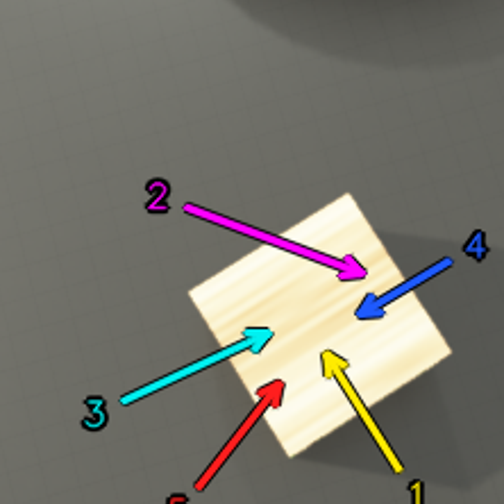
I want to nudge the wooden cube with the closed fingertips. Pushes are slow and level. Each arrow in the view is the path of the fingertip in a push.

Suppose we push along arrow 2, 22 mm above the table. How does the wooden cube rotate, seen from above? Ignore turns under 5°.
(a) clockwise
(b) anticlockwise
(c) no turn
a
